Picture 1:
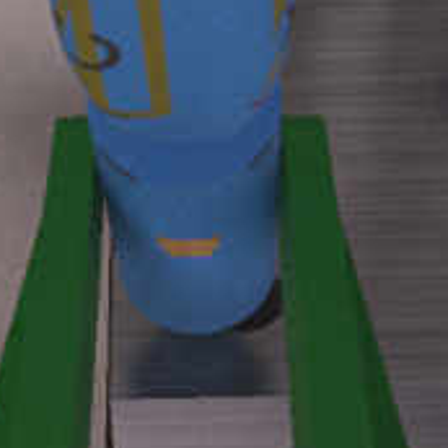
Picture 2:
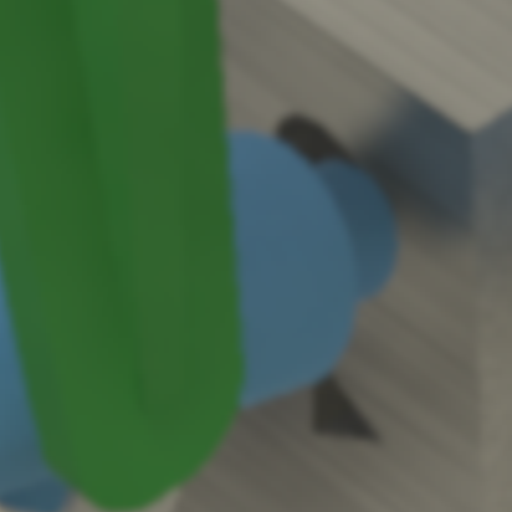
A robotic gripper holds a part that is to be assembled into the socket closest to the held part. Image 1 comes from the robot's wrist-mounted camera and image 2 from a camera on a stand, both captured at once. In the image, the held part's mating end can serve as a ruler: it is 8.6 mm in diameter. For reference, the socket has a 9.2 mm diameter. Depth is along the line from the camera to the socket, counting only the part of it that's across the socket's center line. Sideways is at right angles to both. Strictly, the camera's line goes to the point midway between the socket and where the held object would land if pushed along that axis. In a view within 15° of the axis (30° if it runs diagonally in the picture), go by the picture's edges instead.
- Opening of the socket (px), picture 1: (242,297)
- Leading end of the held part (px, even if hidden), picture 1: (199,286)
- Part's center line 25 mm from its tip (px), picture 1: (190,179)
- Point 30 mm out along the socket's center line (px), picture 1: (246,81)
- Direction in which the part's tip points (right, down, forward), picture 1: [0.05, 0.52, 0.86]
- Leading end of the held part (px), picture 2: (348,229)
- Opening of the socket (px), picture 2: (324,180)
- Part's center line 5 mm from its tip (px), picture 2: (290,249)
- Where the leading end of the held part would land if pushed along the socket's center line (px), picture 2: (373,213)
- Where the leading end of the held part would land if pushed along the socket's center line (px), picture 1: (199,299)

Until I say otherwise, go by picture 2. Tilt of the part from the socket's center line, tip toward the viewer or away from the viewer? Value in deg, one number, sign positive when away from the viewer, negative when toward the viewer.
15.4

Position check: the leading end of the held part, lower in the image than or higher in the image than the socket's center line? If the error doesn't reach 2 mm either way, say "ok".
Lower

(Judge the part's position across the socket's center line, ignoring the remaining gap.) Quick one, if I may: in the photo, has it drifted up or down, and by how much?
Down, 3.2 mm

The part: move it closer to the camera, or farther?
Farther

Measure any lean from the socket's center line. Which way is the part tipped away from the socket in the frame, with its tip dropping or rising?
dropping

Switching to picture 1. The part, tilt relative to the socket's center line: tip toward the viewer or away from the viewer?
Away
